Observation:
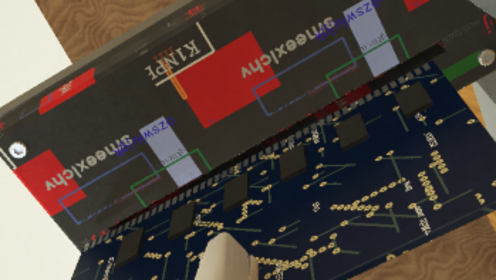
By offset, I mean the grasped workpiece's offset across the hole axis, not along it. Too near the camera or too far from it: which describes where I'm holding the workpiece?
Too near the camera.

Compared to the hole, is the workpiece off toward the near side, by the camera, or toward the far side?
Toward the near side, 3.4 mm.

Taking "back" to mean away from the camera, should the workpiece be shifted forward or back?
back

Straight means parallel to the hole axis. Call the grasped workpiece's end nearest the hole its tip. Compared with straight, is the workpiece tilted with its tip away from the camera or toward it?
It's tilted with its tip away from the camera.

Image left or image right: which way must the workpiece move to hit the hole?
Image right

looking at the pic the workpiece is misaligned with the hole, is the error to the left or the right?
to the left

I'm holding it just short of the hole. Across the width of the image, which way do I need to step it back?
To the right.

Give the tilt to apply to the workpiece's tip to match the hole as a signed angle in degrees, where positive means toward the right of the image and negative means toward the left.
-7°

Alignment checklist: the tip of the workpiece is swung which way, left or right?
right
